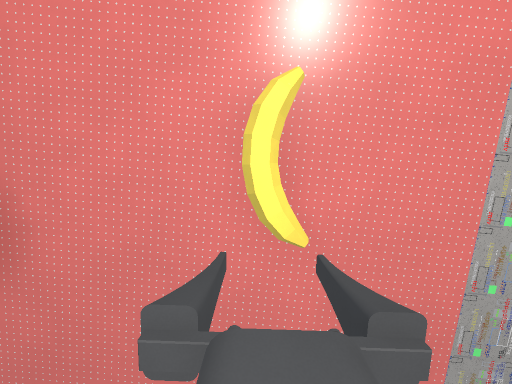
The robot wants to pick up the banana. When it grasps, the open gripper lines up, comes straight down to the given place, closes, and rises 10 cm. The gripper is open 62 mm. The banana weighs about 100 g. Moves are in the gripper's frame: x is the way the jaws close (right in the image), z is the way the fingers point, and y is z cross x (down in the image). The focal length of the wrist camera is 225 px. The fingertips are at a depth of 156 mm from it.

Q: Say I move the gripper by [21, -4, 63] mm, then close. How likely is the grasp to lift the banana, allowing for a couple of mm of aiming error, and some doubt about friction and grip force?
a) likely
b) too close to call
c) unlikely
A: c

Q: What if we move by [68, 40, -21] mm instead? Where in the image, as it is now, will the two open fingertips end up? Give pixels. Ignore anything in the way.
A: [331, 340] and [432, 343]

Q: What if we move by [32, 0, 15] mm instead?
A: [271, 253] and [353, 256]
